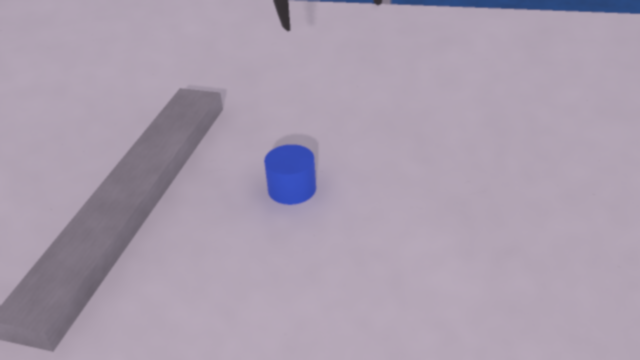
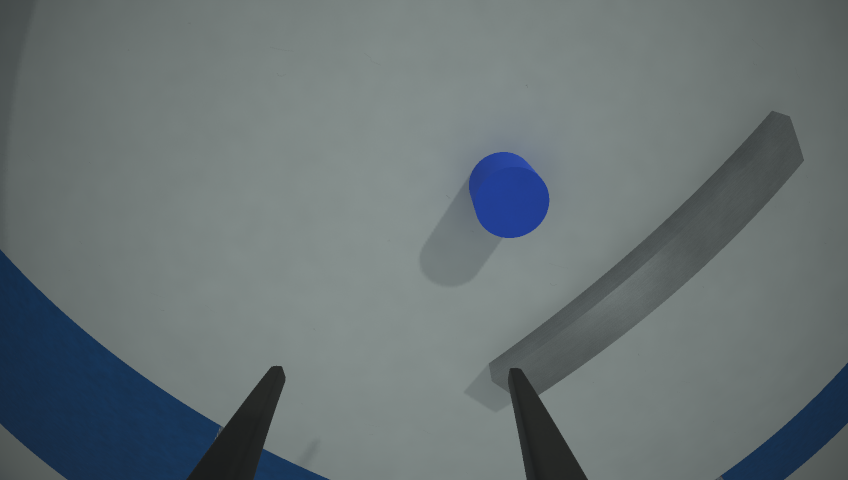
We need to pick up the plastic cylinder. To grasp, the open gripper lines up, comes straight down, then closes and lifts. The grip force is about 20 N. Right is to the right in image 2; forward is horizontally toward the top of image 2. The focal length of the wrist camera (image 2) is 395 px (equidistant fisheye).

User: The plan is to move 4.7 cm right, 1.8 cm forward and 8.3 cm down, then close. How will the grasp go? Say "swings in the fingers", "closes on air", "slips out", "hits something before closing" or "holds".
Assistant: closes on air
